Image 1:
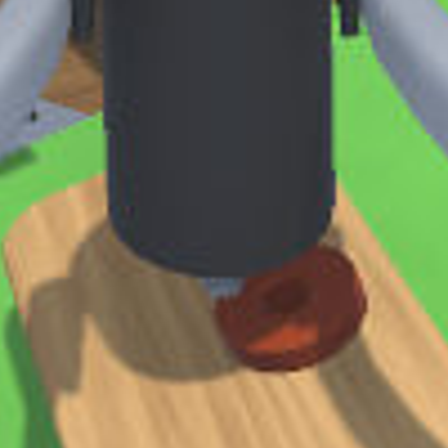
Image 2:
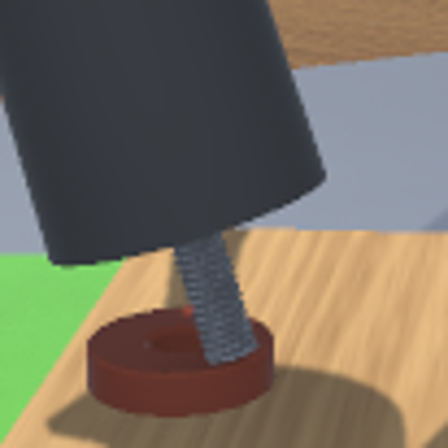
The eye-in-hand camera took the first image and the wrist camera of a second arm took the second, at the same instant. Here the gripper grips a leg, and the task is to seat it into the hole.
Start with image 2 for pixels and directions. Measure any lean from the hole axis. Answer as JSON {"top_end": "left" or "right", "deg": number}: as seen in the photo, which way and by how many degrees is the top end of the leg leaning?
{"top_end": "left", "deg": 15}

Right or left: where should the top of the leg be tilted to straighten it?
right

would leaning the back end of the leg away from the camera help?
no

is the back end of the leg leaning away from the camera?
yes

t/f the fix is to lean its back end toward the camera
true

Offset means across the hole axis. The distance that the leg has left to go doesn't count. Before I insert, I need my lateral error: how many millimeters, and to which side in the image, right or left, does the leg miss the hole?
5.6 mm, right

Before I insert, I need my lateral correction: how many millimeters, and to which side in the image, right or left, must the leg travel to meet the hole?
5.6 mm, left

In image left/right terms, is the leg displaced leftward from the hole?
No

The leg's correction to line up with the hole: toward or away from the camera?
Away

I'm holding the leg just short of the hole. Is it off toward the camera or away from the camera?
It's off toward the camera.
